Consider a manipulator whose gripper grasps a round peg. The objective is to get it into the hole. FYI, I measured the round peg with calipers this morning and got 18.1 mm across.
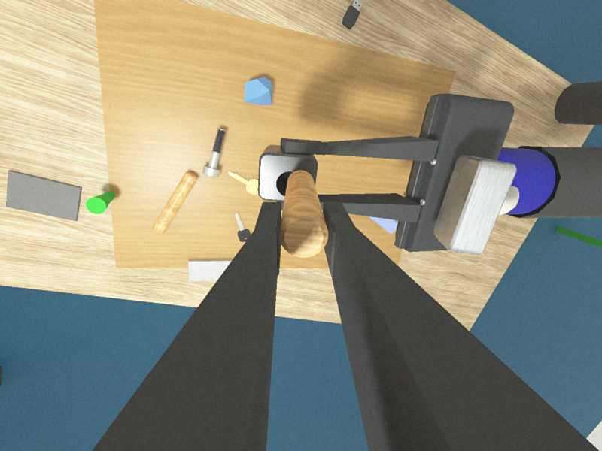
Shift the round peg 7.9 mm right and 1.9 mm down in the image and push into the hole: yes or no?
No. That move goes the wrong way. Swing the round peg's rear end 2 deg down in the image, pivoting on its tip. Move the round peg 7.9 mm left and 1.9 mm down in the image. Then push it straight in.

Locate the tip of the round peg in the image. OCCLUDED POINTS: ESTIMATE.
(300, 182)

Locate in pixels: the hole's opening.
(289, 184)

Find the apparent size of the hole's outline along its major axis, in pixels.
26 px

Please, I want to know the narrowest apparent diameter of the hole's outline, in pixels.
26 px

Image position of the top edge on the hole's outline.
(289, 171)

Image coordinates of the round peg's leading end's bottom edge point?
(300, 192)

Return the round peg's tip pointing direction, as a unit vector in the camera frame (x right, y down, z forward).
[0.00, -0.34, 0.94]

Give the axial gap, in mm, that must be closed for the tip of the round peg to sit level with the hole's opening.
Can't tell exactly from nearly end-on: probably 0 to 19 mm. A look from the side would help.

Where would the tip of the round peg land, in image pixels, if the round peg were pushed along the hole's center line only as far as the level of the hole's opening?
(300, 181)

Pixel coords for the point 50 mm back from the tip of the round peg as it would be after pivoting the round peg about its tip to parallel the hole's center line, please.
(303, 205)
